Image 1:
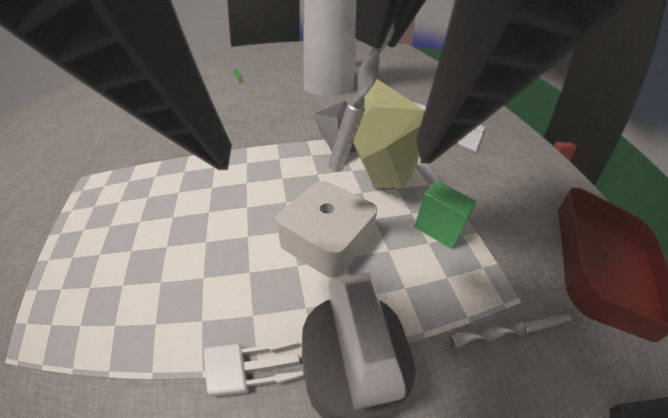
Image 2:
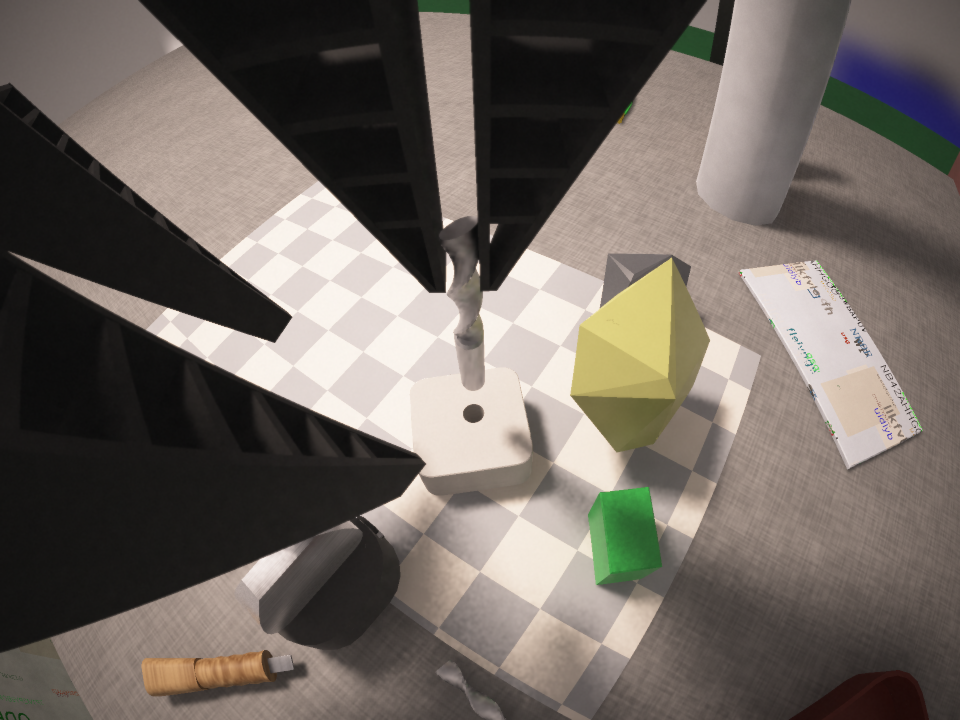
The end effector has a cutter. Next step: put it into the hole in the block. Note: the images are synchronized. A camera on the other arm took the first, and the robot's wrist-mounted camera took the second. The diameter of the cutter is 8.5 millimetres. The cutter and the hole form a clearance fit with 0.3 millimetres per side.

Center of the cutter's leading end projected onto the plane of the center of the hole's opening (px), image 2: (479, 419)
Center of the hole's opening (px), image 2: (473, 413)
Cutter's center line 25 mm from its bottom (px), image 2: (470, 354)
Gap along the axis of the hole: 30.6 mm
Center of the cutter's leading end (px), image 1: (335, 167)
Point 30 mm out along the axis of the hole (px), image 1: (328, 167)
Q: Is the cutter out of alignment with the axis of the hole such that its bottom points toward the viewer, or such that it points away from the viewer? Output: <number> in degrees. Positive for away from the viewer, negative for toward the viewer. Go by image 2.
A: 14
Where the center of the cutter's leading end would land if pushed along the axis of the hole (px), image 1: (333, 208)
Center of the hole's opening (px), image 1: (327, 208)
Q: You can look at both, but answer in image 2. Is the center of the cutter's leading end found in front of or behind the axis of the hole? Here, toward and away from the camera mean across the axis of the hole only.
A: In front
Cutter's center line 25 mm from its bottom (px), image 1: (348, 130)
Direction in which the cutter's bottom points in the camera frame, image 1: [-0.24, 0.62, 0.75]
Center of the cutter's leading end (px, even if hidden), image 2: (473, 380)
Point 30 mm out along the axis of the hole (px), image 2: (466, 374)
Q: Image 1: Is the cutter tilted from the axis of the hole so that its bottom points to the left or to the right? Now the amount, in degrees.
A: Left, 12°
